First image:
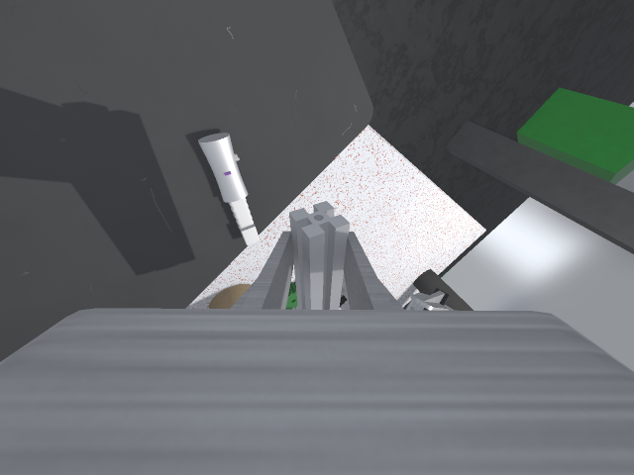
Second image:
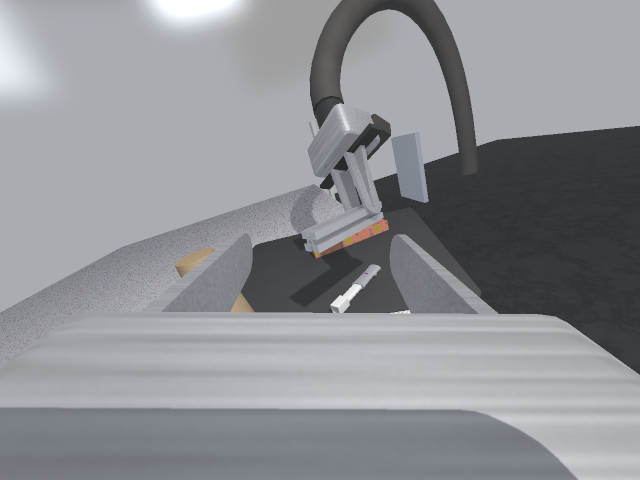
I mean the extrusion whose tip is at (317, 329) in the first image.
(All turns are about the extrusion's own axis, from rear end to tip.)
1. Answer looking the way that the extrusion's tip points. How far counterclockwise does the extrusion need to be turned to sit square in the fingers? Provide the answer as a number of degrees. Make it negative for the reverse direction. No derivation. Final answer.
-30
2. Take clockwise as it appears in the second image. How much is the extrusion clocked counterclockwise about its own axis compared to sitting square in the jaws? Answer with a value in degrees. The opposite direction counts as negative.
-30
